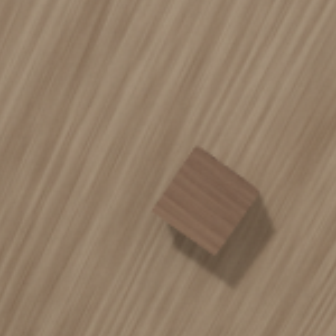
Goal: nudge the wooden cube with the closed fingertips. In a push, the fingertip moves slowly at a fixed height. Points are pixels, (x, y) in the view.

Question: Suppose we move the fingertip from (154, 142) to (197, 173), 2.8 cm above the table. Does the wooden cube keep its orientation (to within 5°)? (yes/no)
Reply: no
